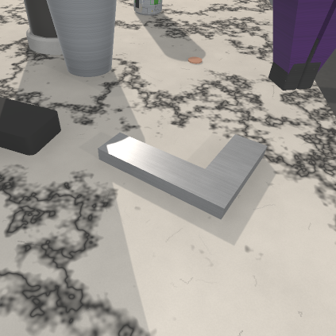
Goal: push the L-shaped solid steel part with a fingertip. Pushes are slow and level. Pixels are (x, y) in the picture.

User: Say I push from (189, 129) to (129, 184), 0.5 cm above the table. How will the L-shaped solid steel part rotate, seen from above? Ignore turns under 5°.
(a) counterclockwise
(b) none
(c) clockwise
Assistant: a
